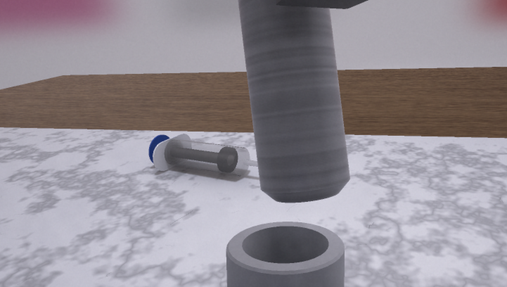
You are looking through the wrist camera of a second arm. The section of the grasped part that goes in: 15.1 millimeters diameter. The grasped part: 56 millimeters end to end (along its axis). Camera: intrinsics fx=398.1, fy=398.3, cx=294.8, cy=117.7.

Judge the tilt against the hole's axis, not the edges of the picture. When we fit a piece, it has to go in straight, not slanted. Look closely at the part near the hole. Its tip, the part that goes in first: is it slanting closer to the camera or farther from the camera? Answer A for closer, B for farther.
A
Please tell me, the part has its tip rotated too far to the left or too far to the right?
Too far to the right.
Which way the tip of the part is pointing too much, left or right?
It points too much to the right.
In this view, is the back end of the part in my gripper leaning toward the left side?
Yes
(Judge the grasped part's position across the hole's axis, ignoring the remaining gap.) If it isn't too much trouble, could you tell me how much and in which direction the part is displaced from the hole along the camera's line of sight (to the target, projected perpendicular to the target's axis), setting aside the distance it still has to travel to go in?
2.9 mm toward the camera
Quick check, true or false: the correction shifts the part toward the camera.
False
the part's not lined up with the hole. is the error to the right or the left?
to the right
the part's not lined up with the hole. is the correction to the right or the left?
to the left
